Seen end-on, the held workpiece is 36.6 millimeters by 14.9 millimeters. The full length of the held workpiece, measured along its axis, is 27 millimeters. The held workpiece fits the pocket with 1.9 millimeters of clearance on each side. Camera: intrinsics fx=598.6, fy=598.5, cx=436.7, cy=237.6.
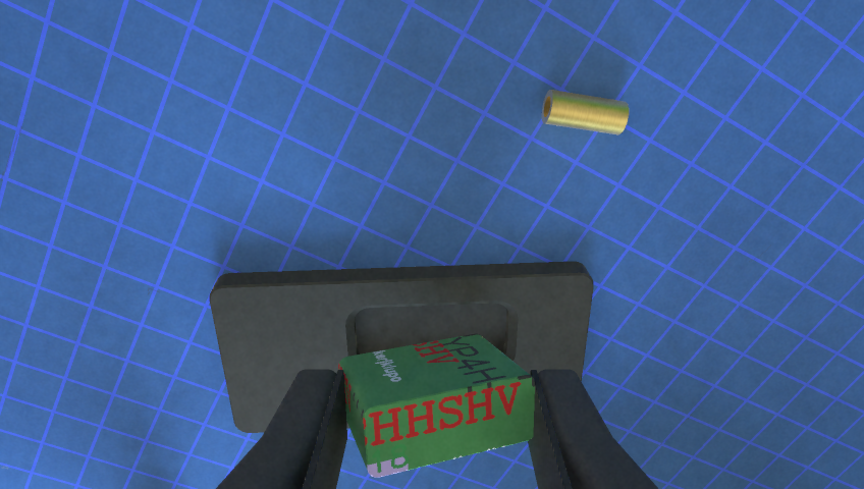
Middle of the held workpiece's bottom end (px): (414, 373)
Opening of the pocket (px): (432, 340)
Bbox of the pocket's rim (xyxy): [352, 306, 511, 372]
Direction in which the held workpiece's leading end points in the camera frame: [-0.33, -0.17, 0.93]
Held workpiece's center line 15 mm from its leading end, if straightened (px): (416, 417)
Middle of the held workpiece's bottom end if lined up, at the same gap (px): (435, 370)
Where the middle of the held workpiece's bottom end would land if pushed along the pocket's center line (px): (413, 343)
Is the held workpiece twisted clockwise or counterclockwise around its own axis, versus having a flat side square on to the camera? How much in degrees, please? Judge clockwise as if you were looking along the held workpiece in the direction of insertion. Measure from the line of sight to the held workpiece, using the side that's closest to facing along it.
31° clockwise
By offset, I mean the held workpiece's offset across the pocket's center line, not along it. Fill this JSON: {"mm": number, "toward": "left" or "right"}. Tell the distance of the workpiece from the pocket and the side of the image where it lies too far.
{"mm": 5, "toward": "left"}
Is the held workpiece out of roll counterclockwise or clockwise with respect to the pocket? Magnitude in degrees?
0°
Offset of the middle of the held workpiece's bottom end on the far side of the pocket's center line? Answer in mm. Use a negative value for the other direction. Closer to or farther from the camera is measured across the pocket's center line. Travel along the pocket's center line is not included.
1
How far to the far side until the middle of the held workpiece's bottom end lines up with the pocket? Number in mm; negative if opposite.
-1
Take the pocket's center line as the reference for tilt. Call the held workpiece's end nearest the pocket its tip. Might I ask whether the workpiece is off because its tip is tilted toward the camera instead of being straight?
No
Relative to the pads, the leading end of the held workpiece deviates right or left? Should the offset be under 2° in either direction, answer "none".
Left
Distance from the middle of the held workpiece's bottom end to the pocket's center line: 5 mm
